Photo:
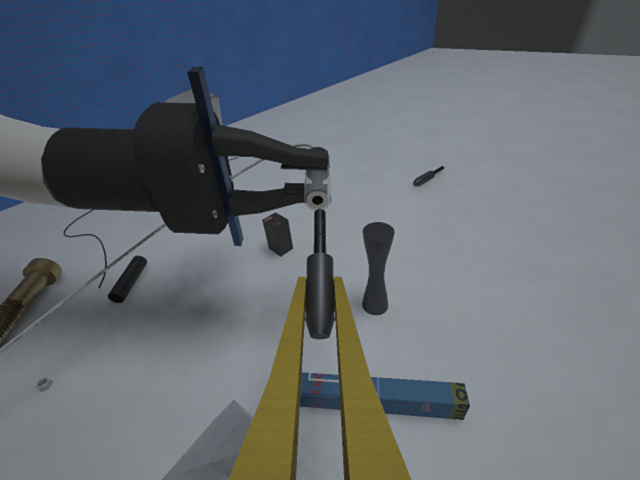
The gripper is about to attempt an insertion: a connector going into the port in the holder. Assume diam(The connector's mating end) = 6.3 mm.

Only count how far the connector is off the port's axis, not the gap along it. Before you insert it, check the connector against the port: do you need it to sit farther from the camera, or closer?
Farther

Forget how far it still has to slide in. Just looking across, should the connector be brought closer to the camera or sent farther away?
farther away

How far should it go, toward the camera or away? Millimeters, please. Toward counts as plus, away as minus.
-6.0 mm

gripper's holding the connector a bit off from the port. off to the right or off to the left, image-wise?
to the right

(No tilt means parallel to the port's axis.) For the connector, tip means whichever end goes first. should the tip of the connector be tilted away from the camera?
yes

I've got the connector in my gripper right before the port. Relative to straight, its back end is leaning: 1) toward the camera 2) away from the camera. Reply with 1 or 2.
2

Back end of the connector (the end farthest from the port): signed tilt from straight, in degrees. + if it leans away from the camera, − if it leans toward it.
12°
